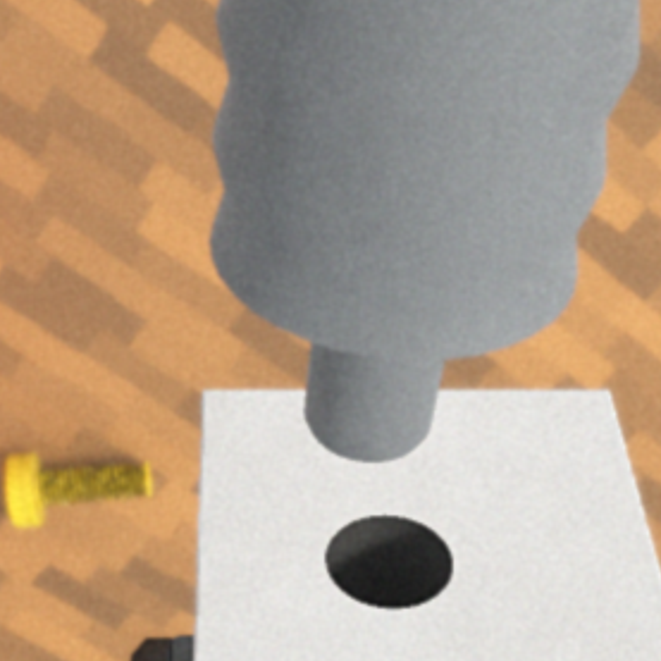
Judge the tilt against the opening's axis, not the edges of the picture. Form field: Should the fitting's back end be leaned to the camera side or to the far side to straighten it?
The back end should be leaned 2° to the camera side.
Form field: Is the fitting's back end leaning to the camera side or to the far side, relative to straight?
The back end leans 2° to the far side.
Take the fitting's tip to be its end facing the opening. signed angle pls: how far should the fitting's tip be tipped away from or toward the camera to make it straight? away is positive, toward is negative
+2°
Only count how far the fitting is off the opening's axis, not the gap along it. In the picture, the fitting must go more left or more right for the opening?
More right
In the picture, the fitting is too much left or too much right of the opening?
Too much left
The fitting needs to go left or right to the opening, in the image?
Right
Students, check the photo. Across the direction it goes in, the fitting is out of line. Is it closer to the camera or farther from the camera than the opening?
Closer
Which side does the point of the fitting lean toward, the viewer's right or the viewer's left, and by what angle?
The viewer's left, 2°
